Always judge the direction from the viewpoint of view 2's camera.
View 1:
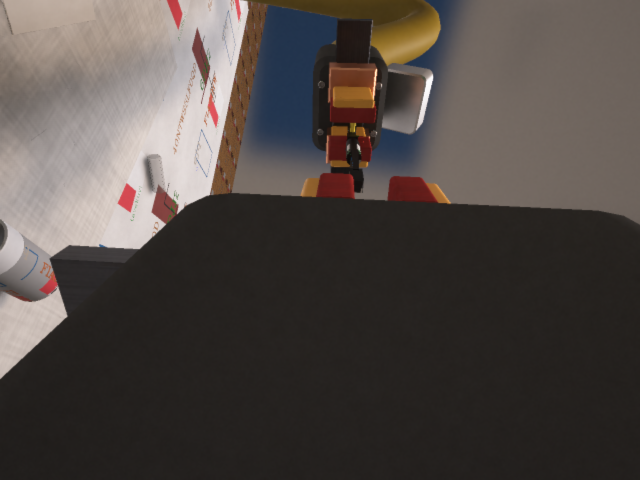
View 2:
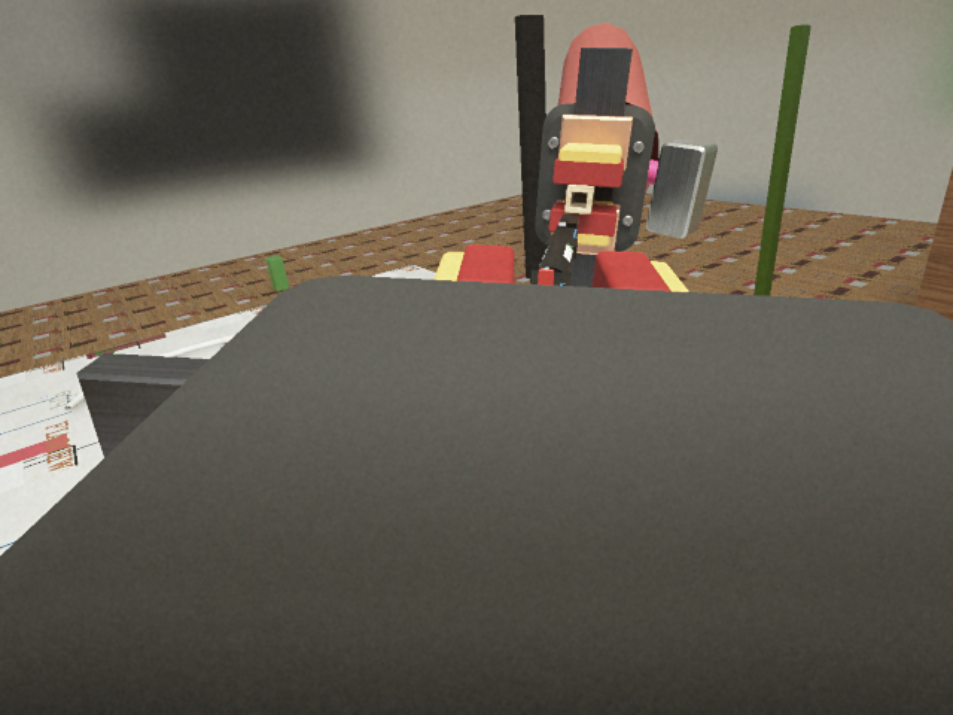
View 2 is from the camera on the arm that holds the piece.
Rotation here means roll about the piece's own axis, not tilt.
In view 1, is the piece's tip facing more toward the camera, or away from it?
toward
